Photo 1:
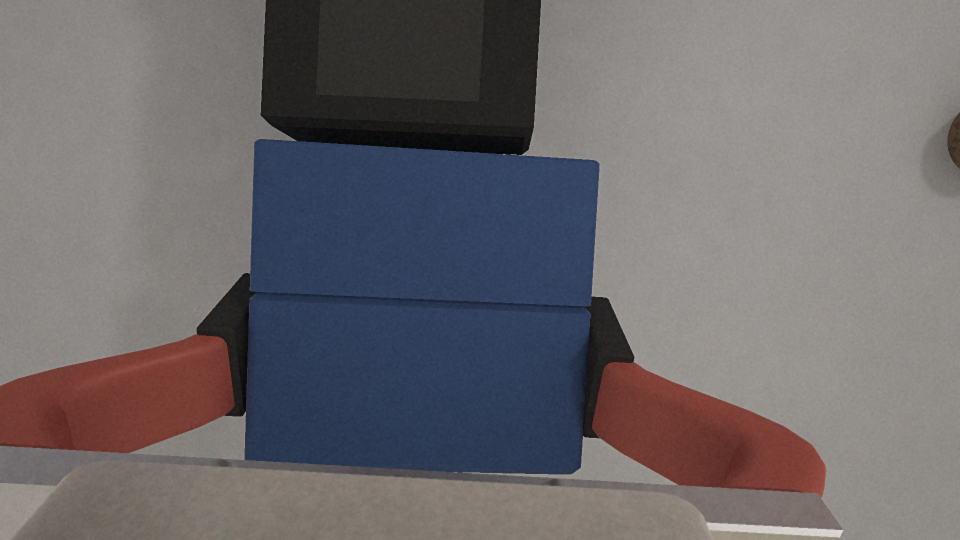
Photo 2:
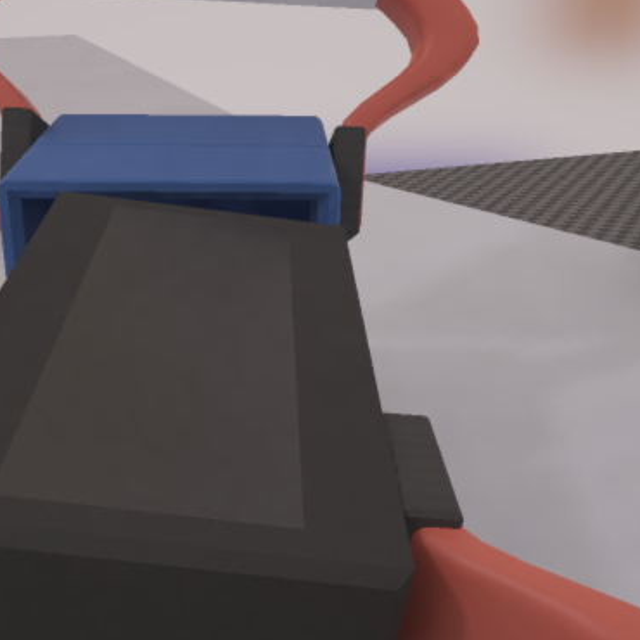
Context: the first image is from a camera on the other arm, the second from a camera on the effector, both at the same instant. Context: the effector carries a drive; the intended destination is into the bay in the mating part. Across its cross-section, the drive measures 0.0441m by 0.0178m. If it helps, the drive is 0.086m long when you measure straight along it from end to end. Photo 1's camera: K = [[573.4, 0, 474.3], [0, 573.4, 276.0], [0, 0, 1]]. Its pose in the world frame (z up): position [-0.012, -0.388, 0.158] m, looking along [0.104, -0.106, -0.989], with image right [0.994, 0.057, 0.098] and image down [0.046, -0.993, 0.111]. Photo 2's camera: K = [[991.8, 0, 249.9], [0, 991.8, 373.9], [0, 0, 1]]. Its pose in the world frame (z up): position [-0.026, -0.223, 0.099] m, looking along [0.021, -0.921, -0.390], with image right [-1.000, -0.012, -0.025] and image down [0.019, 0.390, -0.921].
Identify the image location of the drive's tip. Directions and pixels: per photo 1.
[404, 141]
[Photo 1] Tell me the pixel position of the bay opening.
[431, 162]
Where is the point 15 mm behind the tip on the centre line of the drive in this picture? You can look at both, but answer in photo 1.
[409, 55]
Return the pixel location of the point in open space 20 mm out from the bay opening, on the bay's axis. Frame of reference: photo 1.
[436, 49]
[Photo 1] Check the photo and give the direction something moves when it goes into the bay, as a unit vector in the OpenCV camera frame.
[-0.05, 1.00, 0.05]
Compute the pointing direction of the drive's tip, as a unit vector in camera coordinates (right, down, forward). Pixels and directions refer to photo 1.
[-0.06, 1.00, 0.03]
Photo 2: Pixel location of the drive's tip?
[198, 259]
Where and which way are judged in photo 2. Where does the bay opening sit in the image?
[170, 265]
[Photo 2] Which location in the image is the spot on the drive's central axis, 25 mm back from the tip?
[186, 324]
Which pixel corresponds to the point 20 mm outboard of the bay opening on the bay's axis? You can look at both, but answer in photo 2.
[159, 312]
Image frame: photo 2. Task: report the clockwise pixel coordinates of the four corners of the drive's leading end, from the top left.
[70, 197], [334, 230], [319, 318], [66, 287]
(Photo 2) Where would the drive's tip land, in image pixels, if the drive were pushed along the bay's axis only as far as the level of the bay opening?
[199, 253]
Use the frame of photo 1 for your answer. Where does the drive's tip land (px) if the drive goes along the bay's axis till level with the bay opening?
[403, 158]
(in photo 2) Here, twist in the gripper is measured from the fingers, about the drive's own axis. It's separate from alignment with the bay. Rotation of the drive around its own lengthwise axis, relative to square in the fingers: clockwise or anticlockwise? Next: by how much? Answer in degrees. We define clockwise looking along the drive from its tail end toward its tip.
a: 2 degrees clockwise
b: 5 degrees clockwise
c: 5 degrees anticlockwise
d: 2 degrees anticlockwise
a
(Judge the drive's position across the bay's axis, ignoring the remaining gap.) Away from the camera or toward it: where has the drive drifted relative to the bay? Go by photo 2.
Toward it
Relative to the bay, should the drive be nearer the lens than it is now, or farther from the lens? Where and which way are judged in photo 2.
Farther
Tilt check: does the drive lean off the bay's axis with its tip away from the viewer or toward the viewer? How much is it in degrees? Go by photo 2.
1 degree toward
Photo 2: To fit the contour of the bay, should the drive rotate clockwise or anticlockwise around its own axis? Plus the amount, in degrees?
7 degrees anticlockwise
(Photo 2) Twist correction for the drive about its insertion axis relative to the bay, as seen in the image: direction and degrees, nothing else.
counterclockwise 7°
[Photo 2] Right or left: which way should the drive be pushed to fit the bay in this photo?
It should be pushed to the left.
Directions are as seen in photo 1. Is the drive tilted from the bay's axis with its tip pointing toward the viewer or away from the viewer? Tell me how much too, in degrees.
1 degree toward
